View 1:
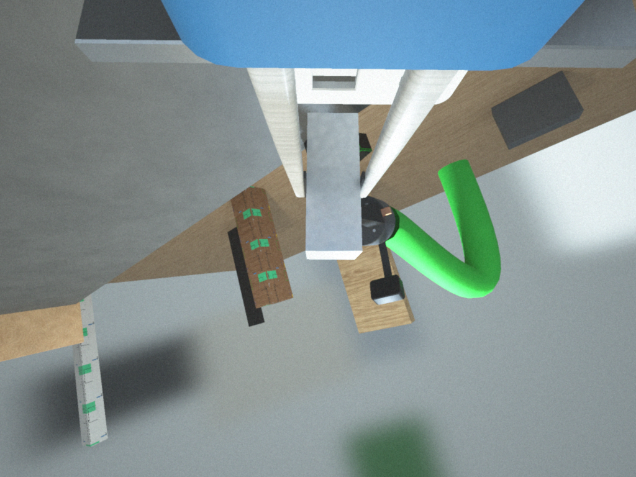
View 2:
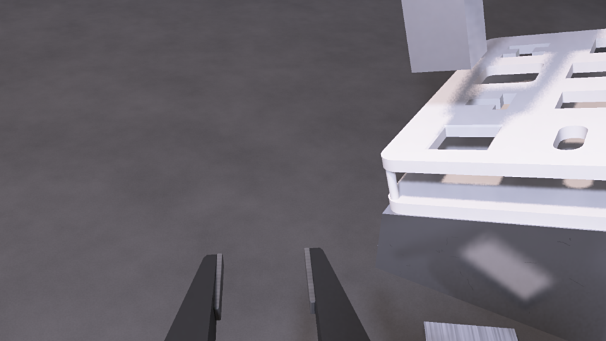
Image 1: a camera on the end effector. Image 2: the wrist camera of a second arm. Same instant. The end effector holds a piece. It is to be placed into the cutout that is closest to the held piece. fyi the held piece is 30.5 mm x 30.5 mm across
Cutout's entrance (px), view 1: [335, 72]
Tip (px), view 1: [331, 128]
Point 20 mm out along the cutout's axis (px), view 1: [335, 98]
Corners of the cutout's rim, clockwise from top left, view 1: [312, 52], [362, 53], [355, 89], [312, 89]
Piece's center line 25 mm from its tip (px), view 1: [331, 163]
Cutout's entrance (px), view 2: [464, 136]
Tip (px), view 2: [449, 61]
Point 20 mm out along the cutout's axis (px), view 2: [460, 102]
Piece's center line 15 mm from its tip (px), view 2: [446, 33]
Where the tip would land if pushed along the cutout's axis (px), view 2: [458, 136]
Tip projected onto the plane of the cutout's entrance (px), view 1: [330, 72]

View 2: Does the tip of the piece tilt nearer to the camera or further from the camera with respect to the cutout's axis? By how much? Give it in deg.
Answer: 0.0°

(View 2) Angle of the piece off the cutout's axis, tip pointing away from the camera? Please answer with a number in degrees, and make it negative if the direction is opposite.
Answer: 0.0
